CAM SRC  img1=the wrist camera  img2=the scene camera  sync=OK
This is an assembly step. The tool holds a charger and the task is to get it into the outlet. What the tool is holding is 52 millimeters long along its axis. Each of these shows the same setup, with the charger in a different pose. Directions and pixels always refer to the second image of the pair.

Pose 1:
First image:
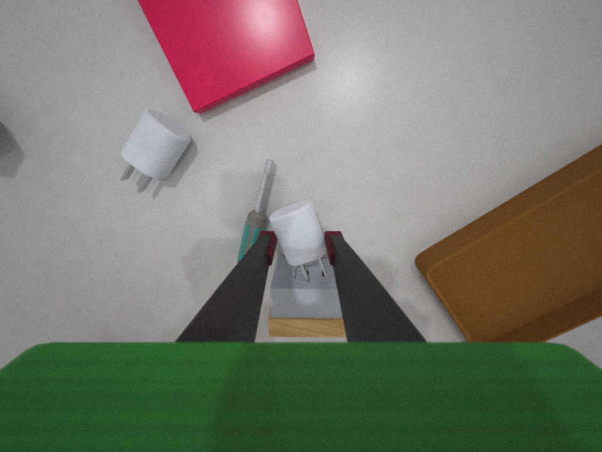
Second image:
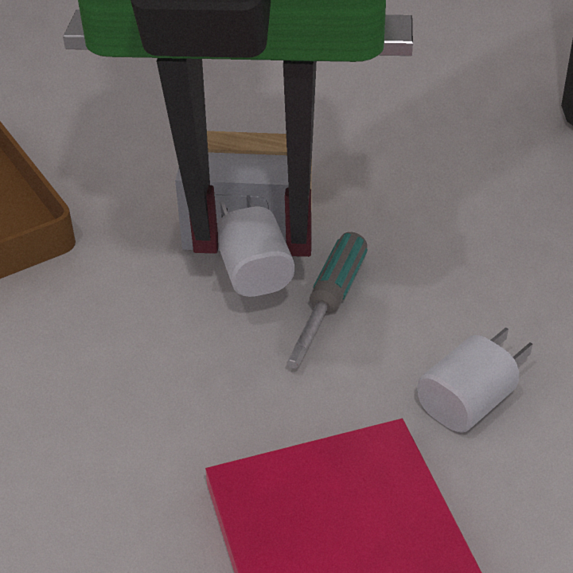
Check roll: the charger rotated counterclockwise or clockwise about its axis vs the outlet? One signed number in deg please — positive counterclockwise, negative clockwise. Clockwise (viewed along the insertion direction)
0.8
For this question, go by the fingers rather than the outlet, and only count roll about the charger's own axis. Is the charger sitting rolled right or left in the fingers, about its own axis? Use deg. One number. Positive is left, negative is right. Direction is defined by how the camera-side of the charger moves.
-0.3
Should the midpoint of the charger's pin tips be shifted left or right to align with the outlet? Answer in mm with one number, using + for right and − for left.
2.4
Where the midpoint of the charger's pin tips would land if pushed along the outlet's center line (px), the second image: [235, 199]
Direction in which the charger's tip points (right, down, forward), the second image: [-0.28, -0.67, 0.69]

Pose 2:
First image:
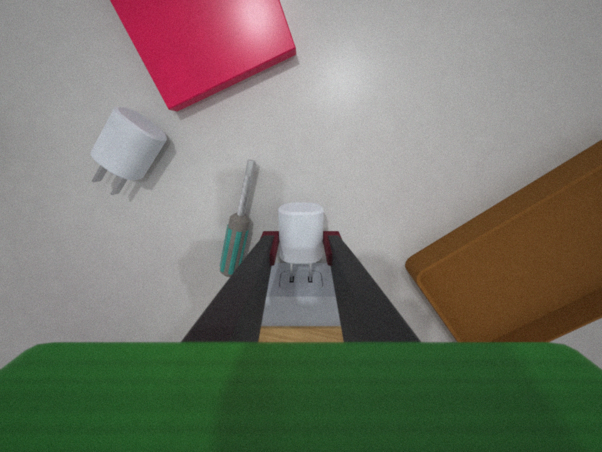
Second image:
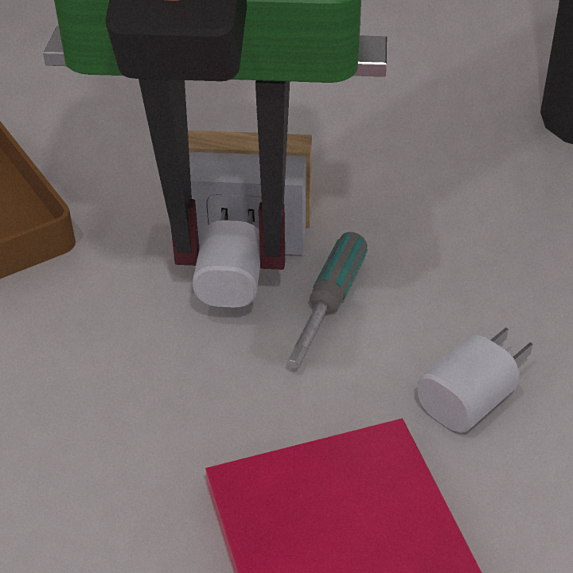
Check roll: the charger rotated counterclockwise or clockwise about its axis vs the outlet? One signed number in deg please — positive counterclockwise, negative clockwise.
0.0
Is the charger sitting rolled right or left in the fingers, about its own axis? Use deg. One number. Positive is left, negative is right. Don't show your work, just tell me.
0.0
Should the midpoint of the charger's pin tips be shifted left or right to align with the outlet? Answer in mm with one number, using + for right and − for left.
0.0
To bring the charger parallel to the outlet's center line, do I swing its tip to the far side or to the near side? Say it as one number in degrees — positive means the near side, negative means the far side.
0.0
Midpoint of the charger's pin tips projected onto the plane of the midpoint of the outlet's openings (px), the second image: [238, 214]
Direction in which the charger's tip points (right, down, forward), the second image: [0.08, -0.68, 0.73]

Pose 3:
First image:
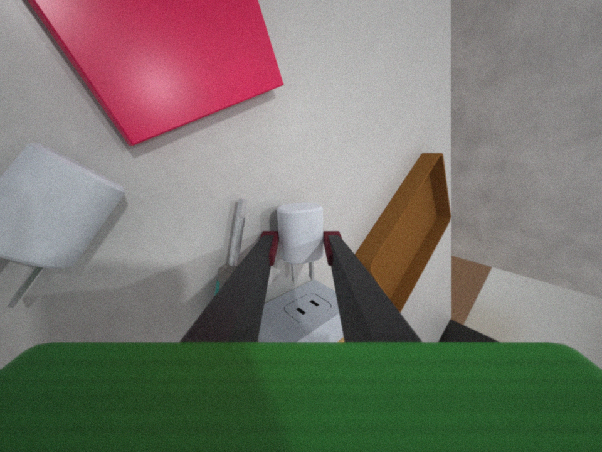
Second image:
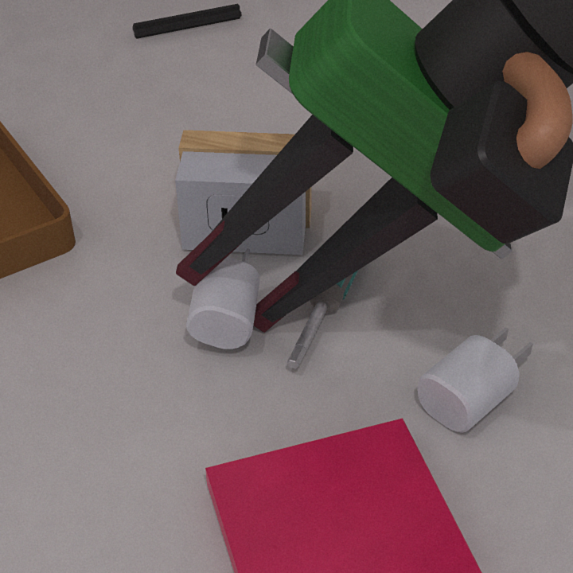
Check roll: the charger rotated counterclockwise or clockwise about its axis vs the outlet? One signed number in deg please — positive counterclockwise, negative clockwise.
-22.3
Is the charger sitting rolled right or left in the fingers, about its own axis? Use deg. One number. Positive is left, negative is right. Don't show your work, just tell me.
18.2
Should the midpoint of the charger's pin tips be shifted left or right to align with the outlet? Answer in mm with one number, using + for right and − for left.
-0.8
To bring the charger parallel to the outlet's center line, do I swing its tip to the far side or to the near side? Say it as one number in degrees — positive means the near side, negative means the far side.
-2.2
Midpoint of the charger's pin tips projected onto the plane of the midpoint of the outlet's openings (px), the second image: [238, 222]
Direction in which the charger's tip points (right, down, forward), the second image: [0.08, -0.70, 0.71]
